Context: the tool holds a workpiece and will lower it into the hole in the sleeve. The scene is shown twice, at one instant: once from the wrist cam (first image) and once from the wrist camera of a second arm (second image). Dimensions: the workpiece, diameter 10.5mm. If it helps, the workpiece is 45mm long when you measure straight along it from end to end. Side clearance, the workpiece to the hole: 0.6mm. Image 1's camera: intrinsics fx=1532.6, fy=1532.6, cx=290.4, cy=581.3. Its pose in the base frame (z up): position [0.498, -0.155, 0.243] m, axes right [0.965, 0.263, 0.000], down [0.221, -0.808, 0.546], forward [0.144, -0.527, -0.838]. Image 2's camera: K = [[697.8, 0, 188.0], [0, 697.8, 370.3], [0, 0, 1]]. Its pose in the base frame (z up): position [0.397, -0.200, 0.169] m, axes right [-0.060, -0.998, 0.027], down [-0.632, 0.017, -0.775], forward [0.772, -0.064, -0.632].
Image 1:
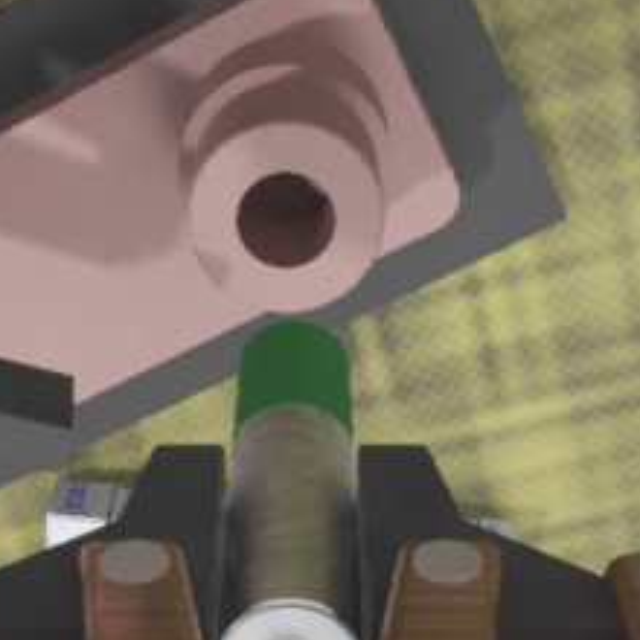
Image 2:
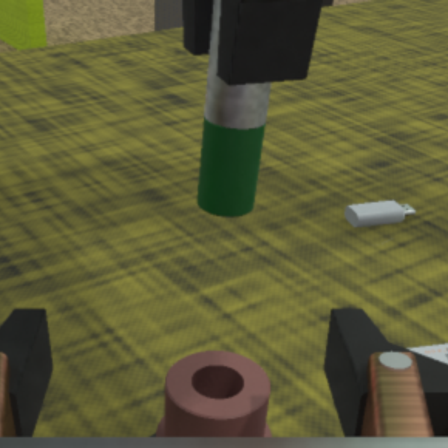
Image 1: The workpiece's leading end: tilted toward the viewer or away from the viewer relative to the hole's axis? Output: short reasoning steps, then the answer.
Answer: Leading end at [294, 369]
30 mm back along its center line: [291, 549]
If it were straight, that would be at [295, 535]
The difference has a component of 14.7 px away from the viewer
At about 10.94 px/mm, that's 14.7 / 10.94 = 1.3 mm
Its rear end leans asin(1.3 / 30) = 2° that way, so its leading end points toward the viewer
=> toward

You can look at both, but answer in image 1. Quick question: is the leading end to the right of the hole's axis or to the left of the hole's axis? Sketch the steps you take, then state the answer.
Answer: Leading end at [294, 369], hole at [285, 221]
Gap along the axis ≈ 41.5 mm
Pushed straight in, it lands at [293, 216]
Its miss has a component of 7.9 px to the right
Scale that way ≈ 8.56 px/mm
Offset = 7.9 / 8.56 = 0.9 mm
=> right

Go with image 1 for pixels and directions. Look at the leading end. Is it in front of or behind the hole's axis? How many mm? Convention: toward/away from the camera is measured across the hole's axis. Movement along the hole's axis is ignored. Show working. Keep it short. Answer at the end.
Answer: Image 1: leading end at [294, 369], hole at [285, 221]
Image 2: leading end at [225, 205], hole at [217, 381]
Let g be the gap along the axis, d the offset away from image 1's camera, and s the offset to the right in image 1
s ≈ 0.9 mm
In image 1 it looks 13.5 mm out along the axis: 0.34 g + 0.94 d - 0.01 s = 13.5
In image 2 it looks 32.2 mm out along the axis: 0.77 g + 0.25 d + 0.59 s = 32.2
Solving: g = 41.3 mm, d = -0.6 mm
=> in front, 0.6 mm
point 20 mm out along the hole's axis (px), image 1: [285, 286]
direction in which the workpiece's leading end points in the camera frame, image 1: [0.01, -0.58, 0.81]
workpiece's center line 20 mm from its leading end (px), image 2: [237, 93]
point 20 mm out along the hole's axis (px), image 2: [223, 305]
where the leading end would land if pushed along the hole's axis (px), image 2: [213, 379]

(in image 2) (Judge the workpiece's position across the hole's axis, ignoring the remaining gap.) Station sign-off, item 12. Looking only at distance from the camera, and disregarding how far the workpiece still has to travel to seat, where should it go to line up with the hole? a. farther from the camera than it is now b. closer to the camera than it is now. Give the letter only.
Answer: b

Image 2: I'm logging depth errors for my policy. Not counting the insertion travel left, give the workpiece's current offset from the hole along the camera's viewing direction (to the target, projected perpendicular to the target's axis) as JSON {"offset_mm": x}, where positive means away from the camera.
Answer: {"offset_mm": 0.6}
